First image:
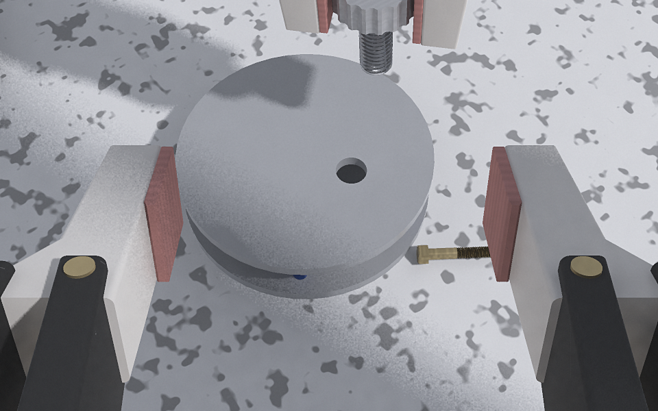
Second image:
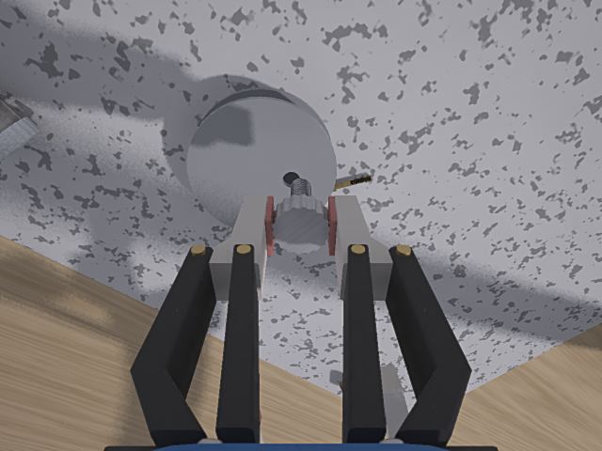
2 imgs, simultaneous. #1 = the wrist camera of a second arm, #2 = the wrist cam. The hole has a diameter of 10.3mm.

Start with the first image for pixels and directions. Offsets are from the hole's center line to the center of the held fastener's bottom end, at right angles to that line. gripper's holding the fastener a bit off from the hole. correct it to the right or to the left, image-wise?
to the left
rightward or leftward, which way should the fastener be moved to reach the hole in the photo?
leftward
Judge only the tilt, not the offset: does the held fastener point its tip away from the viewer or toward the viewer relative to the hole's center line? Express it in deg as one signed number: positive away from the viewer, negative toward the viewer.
1
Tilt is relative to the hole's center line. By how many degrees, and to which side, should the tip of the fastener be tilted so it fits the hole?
3° to the left
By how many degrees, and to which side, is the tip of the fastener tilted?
3° to the right
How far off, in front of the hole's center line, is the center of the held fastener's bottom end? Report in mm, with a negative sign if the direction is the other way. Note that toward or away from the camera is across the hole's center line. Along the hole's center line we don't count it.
-15
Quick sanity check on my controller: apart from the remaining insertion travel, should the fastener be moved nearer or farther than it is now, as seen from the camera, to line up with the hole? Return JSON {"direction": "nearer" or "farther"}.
{"direction": "nearer"}
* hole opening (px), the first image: (351, 170)
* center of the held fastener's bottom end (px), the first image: (376, 63)
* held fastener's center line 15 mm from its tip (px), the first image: (375, 29)
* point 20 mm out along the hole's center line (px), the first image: (352, 135)
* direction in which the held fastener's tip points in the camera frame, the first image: [0.05, 0.49, 0.87]
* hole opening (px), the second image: (291, 179)
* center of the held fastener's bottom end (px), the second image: (301, 186)
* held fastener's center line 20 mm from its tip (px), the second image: (301, 209)
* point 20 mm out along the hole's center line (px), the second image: (292, 197)
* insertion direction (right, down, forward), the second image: [-0.04, -0.57, 0.82]
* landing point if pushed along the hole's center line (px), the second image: (298, 155)
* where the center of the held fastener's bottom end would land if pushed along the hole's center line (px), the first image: (371, 134)
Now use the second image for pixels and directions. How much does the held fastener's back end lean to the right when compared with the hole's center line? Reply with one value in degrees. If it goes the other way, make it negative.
-3
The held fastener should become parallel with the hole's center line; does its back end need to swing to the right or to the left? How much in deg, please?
3° right
